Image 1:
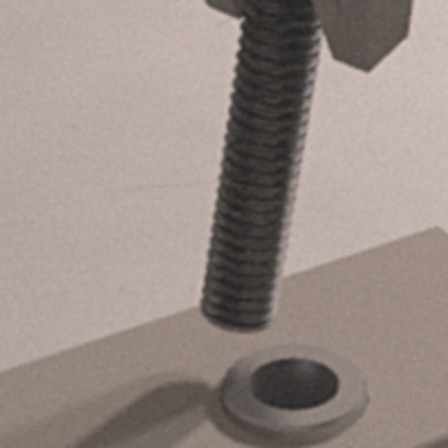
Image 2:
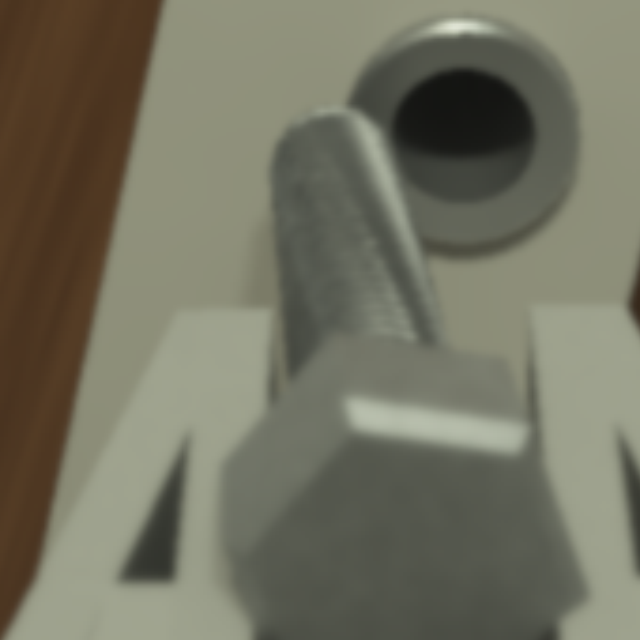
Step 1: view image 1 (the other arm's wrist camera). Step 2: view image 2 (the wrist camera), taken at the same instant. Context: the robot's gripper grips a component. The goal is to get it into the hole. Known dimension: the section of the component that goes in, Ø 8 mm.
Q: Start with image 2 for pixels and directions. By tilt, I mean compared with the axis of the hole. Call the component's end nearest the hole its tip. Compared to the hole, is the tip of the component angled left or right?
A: Left.
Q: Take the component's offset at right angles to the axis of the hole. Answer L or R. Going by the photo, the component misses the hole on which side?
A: L
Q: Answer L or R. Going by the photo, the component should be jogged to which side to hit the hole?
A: R
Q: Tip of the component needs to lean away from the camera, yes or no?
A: No
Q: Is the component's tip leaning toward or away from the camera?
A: It's leaning away from the camera.
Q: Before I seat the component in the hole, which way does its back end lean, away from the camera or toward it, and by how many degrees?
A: Toward the camera, by 7 degrees.
